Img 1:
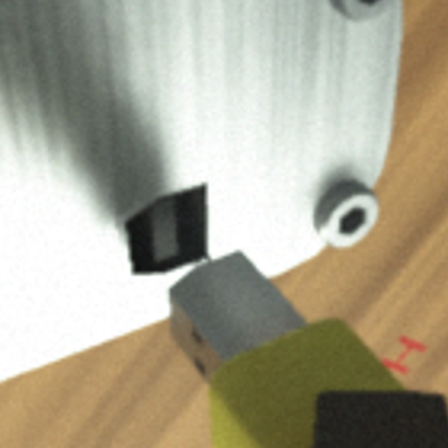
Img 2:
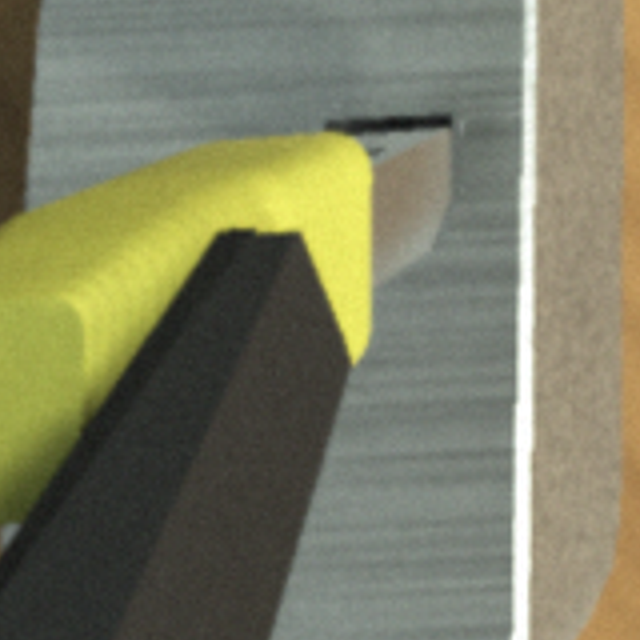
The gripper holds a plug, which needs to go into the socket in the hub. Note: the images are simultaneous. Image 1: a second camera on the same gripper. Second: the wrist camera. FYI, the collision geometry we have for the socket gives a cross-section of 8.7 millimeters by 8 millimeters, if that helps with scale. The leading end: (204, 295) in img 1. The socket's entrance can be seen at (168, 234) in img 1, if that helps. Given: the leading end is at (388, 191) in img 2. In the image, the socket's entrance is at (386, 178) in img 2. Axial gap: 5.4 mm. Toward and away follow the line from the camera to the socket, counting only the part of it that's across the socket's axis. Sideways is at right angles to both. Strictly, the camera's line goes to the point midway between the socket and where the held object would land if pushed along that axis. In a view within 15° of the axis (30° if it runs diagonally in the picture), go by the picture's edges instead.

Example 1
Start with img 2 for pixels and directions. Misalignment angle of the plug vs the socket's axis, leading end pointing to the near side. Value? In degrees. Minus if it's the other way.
0
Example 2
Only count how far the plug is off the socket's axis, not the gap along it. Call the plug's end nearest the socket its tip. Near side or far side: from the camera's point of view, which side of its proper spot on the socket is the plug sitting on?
Near side
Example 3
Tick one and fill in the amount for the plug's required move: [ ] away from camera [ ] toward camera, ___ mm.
Away from camera, 2.9 mm
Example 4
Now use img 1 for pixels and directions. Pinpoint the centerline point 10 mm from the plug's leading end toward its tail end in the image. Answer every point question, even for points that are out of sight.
(263, 367)
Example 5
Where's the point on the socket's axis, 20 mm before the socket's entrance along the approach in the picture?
(289, 380)
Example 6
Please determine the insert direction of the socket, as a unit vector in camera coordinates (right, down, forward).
[-0.53, -0.64, 0.55]
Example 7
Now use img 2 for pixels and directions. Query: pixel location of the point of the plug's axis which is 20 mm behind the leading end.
(178, 308)
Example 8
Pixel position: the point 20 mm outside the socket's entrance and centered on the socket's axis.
(190, 282)
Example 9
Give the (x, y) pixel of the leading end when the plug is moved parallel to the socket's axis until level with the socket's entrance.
(430, 168)
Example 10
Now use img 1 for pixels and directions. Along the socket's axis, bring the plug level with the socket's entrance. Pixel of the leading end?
(175, 259)
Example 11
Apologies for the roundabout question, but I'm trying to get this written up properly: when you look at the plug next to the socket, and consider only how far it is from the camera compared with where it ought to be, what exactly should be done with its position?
Move it closer to the camera
